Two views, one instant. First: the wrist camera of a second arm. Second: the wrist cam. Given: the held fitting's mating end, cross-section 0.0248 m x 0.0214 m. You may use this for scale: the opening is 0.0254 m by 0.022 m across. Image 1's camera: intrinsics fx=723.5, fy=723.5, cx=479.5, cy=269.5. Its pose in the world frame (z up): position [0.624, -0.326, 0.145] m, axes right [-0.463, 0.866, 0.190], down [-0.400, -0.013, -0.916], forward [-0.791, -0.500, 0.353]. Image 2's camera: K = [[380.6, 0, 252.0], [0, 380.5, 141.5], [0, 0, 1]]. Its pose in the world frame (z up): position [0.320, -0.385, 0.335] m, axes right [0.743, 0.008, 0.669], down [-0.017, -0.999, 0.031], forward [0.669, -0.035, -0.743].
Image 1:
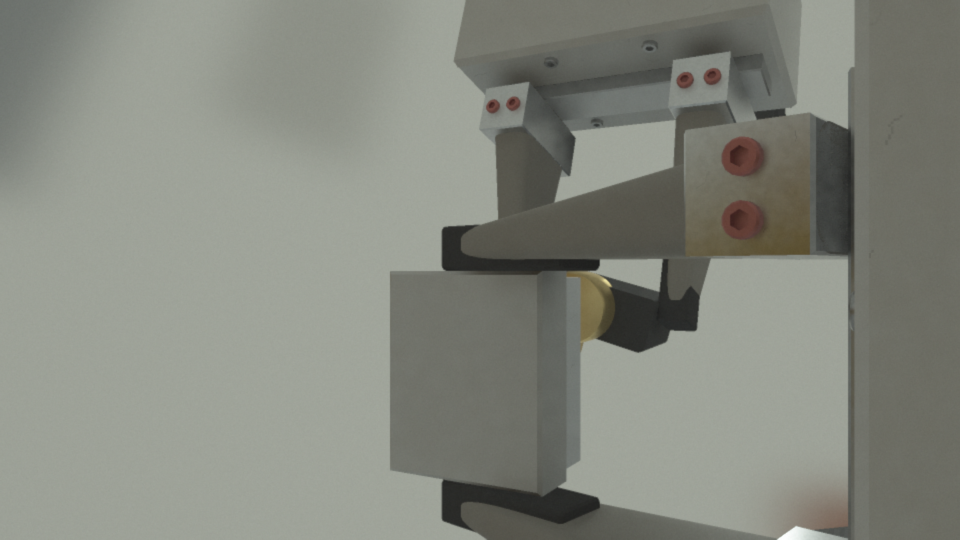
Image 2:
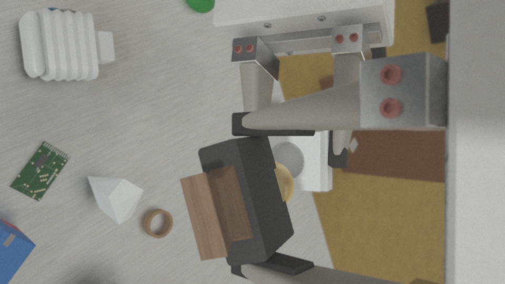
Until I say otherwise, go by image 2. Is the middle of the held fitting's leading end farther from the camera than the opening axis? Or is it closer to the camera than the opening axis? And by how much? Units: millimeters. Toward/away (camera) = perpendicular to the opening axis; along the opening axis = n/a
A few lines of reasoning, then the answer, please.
Image 2: tip at (272, 184), opening at (285, 160)
Image 1: tip at (569, 308), opening at (514, 363)
Let g be the gap along the axis, d the offset away from image 2's camera, and s the offset downward in image 2
s ≈ 9.4 mm
In image 2 it looks 8.3 mm out along the axis: 0.34 g + 0.94 d - 0.06 s = 8.3
In image 1 it looks 19.7 mm out along the axis: 0.47 g - 0.48 d - 0.74 s = 19.7
Solving: g = 48.4 mm, d = -8.1 mm
So: closer, 8.1 mm

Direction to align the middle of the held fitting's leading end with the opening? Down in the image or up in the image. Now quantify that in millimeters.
up, 9.4 mm

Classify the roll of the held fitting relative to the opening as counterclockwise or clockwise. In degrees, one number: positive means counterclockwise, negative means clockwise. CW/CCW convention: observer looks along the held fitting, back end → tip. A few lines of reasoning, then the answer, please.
Across its tip, its midline runs from (266, 162) to (278, 206)
Matched to the opening, that would run from (271, 161) to (272, 206)
So it's rolled about 15° counterclockwise
So: 15
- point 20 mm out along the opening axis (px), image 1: (550, 355)
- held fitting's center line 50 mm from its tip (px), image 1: (619, 301)
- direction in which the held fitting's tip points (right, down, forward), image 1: [-0.46, 0.00, -0.89]
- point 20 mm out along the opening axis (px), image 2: (273, 163)
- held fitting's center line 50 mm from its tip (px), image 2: (216, 210)
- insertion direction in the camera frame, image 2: [0.41, -0.03, 0.91]
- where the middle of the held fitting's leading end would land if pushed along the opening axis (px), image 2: (303, 173)
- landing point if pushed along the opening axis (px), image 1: (489, 317)

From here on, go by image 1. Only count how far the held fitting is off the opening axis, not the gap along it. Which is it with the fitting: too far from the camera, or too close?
Too far from the camera, 4.4 mm.

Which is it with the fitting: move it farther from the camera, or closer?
Move it closer to the camera, 4.4 mm.
